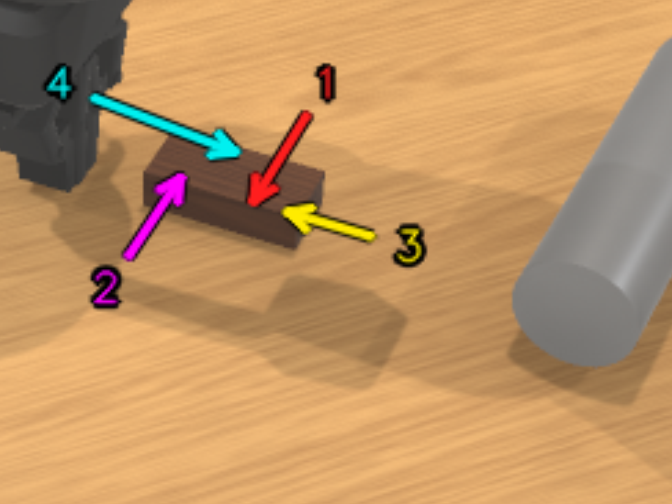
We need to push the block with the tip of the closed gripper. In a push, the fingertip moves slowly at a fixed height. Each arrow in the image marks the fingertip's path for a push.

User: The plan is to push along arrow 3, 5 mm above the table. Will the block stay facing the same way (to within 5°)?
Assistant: Yes

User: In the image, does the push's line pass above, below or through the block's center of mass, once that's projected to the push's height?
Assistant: Through it

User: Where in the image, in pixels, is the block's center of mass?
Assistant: (233, 188)

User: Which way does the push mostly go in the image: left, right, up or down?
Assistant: left
